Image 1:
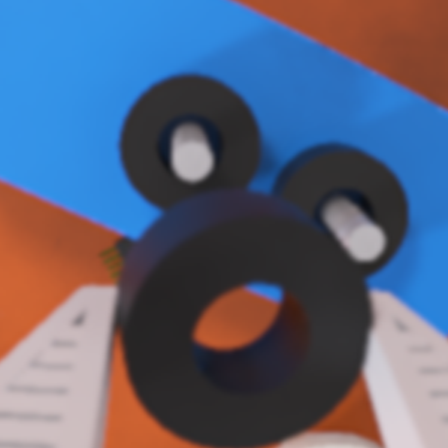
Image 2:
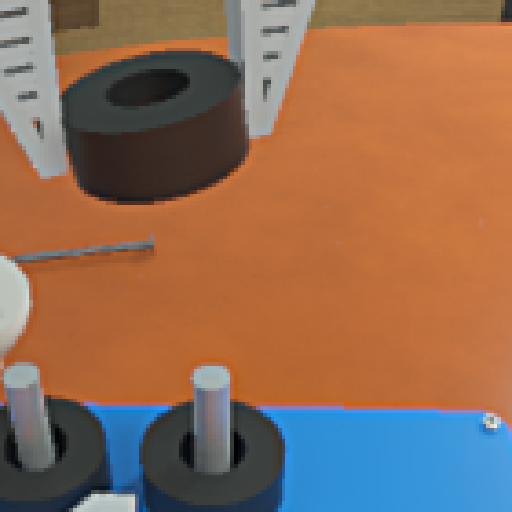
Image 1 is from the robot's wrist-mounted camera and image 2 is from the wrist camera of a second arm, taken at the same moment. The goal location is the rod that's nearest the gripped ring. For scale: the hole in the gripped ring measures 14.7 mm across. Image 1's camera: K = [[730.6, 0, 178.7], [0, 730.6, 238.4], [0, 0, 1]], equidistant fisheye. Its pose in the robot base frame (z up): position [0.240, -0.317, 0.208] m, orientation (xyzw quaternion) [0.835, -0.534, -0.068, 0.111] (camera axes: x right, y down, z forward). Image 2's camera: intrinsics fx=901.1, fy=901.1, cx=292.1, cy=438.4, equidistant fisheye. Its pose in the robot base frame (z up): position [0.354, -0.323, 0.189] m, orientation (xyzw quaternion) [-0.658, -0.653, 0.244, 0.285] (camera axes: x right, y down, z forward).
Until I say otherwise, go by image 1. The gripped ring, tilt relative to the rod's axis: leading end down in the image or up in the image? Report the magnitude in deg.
up, 2°

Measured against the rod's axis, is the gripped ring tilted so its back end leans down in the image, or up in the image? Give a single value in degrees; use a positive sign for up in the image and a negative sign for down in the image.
-2

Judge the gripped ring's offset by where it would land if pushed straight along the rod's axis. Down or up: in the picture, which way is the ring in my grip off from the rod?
down

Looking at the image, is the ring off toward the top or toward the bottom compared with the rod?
It's off toward the bottom of the image.

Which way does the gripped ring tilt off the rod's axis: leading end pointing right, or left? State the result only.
left

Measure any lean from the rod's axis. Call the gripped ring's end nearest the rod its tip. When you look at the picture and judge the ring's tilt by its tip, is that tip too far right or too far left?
The tip is too far left.
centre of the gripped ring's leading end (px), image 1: (229, 300)
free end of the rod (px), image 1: (192, 161)
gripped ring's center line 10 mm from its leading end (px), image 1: (246, 329)
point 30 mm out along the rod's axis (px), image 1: (197, 192)
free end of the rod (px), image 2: (211, 377)
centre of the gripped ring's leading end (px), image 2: (161, 156)
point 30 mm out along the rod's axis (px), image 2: (210, 251)
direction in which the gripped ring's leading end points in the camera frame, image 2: [0.09, 0.67, 0.74]
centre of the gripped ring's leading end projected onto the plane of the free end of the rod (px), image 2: (169, 345)
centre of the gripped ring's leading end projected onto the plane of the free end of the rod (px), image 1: (213, 224)

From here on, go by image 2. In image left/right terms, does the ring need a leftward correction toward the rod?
No

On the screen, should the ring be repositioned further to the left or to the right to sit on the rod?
It should be repositioned further to the right.
